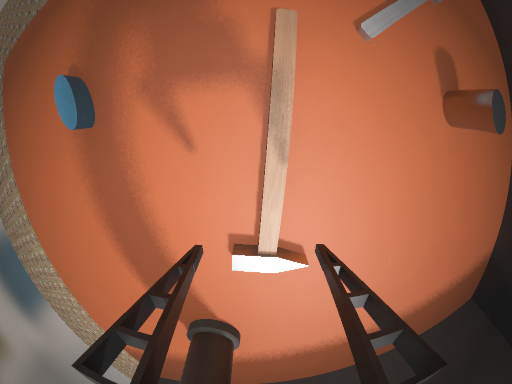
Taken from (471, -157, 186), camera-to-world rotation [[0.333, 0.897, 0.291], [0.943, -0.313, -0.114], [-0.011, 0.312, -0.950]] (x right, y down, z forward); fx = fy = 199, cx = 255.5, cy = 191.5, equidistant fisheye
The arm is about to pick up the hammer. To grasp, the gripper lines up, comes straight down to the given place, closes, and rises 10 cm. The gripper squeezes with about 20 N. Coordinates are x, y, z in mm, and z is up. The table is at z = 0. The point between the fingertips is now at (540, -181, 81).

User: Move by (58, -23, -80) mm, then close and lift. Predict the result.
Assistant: A finger hits the hammer on the way in.
